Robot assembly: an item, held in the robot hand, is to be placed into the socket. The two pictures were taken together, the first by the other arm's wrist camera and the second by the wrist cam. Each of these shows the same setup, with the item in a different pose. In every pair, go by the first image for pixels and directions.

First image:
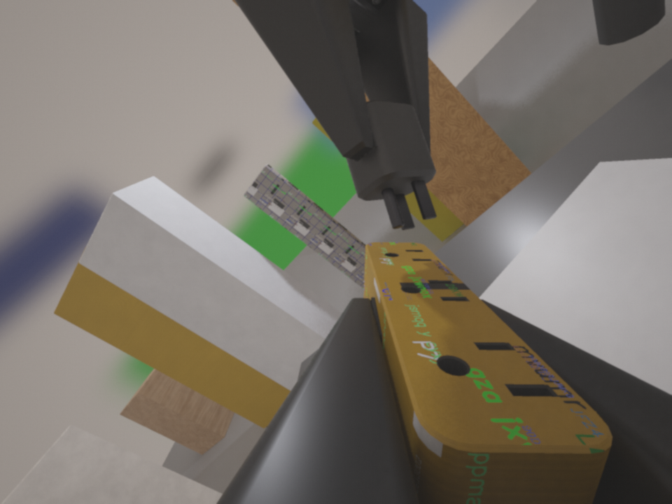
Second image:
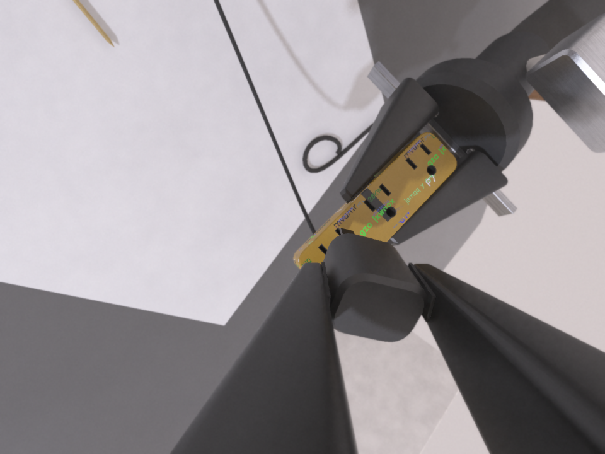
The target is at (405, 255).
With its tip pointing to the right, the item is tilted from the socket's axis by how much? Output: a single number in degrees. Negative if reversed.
21

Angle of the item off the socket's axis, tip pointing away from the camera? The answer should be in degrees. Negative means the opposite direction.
-21

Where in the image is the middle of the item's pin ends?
(409, 225)

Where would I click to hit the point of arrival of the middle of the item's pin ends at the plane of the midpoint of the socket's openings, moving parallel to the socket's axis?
(407, 257)

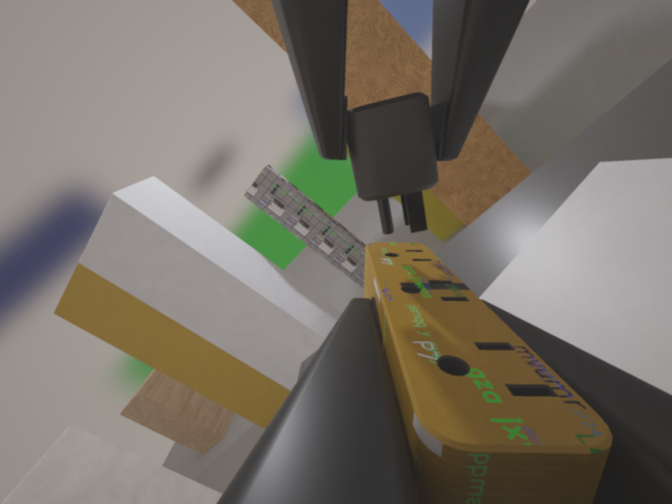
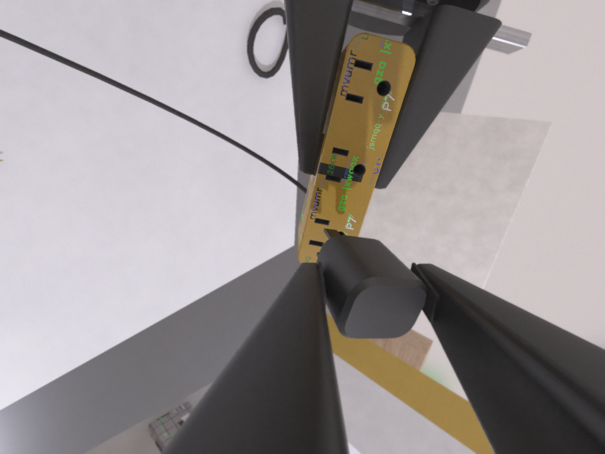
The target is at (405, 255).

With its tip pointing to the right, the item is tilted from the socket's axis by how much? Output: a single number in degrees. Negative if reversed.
13

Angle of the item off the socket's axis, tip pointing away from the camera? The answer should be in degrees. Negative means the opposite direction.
4

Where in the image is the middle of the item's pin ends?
(403, 230)

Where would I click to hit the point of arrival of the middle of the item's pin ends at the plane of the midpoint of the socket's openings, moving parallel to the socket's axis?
(401, 255)

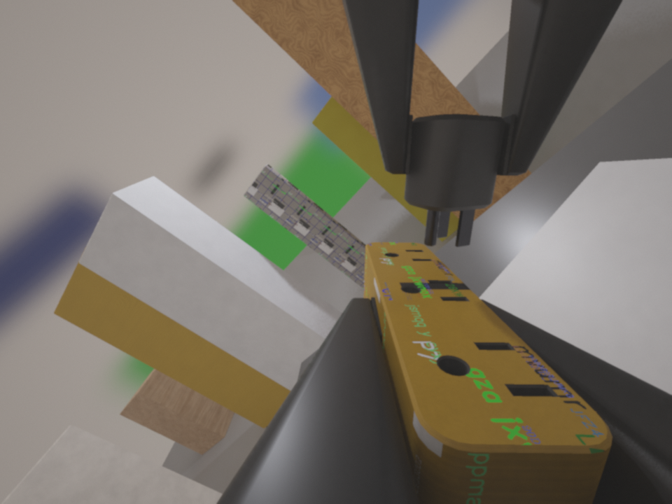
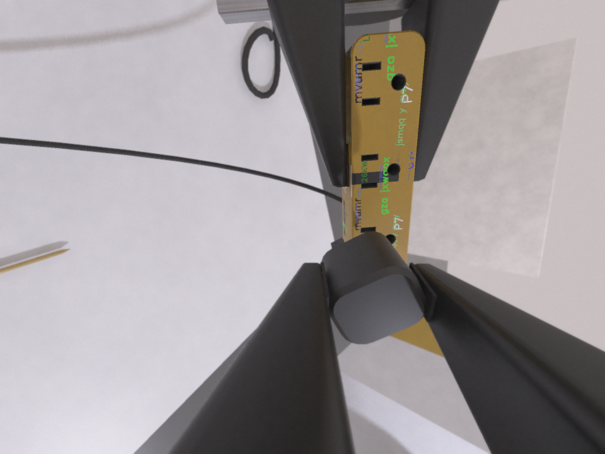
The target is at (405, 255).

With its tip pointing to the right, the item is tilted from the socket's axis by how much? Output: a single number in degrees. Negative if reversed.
-1

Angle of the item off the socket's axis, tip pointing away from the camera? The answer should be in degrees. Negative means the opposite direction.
3

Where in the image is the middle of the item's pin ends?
(441, 243)

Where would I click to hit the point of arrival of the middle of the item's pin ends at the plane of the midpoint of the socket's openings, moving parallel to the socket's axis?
(439, 255)

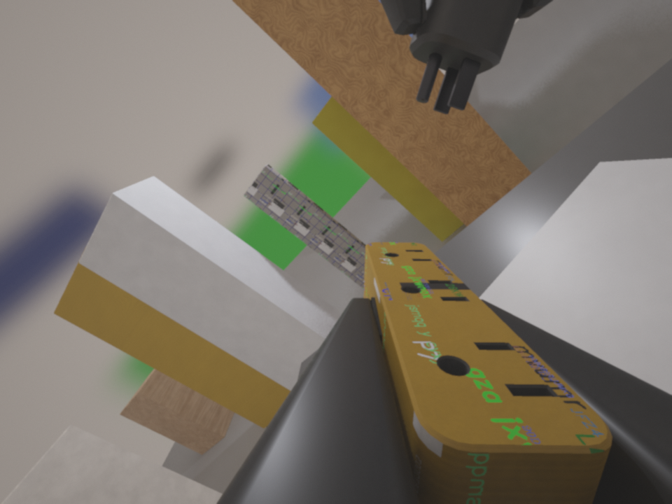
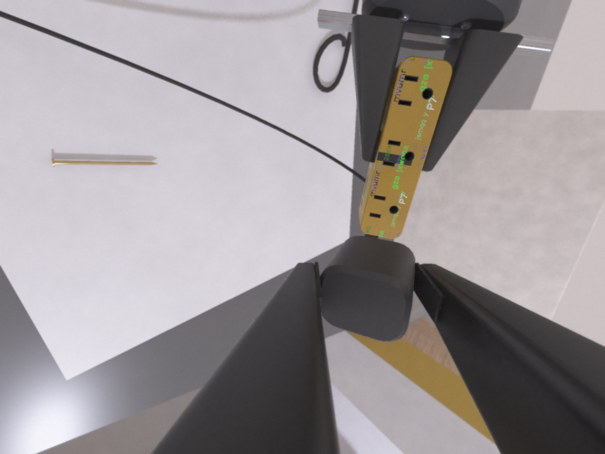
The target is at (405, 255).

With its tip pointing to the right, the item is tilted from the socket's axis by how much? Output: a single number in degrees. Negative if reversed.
-14

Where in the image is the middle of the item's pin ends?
(435, 106)

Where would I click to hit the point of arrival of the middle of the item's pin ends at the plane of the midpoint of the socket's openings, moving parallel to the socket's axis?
(422, 252)

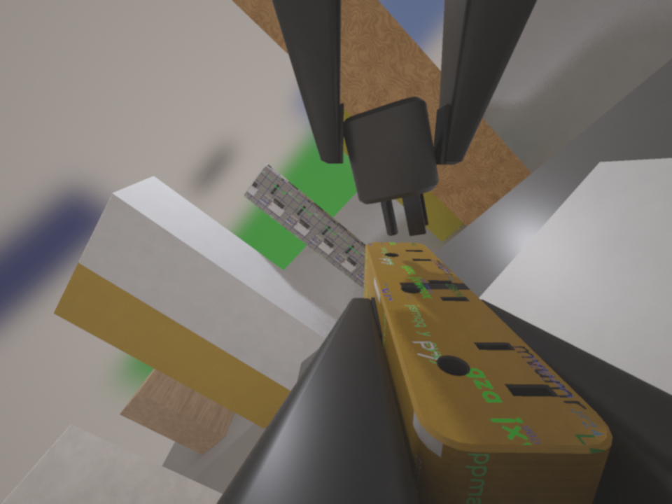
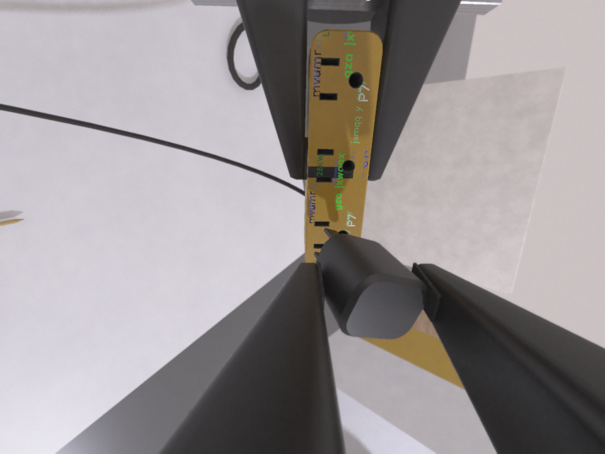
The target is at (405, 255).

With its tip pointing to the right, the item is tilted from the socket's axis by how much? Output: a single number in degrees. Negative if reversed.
15

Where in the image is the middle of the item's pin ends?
(407, 232)

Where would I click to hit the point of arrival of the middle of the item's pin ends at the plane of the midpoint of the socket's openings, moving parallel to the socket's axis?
(405, 255)
